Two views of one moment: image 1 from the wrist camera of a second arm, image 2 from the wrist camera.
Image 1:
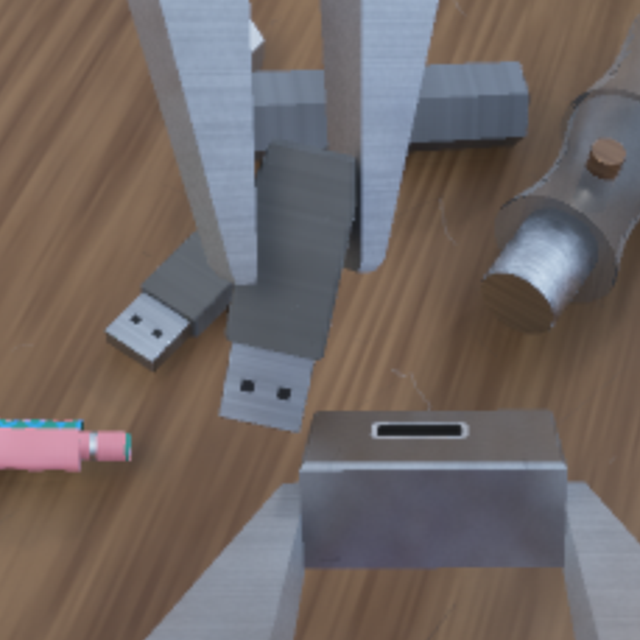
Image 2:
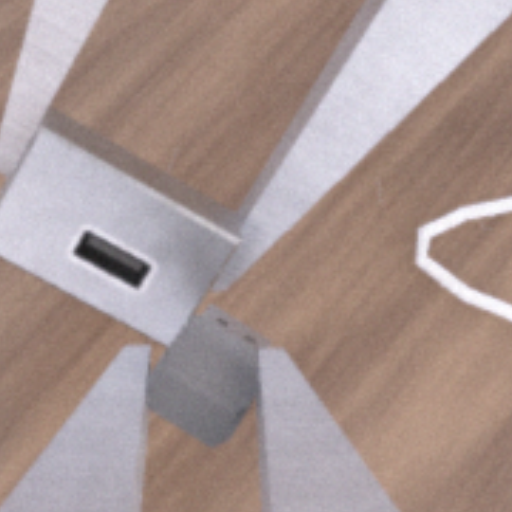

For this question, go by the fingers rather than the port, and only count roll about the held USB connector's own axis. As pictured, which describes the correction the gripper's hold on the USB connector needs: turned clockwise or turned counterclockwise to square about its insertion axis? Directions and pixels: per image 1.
It needs to be turned counterclockwise.

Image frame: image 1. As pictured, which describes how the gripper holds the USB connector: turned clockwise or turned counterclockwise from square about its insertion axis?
It's held turned clockwise from square.

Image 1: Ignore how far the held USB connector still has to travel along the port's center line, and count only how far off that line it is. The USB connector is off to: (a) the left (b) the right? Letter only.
a

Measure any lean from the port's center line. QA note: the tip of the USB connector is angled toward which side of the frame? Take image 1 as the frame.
Left

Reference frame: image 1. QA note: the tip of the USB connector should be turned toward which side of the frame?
Right

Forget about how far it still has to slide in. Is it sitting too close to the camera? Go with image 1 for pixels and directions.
No
